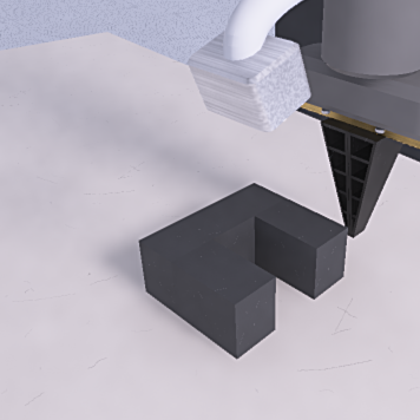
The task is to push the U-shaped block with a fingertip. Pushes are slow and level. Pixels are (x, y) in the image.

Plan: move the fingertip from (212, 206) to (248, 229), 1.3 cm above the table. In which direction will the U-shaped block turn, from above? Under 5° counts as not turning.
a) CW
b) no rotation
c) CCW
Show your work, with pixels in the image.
In the image, it goes mostly right.
The center of mass is at (241, 256). Projected to the push's height, it's at (241, 261).
The push's line passes above the center of mass.
Pushing right, above the center of mass, turns it clockwise.
Answer: a
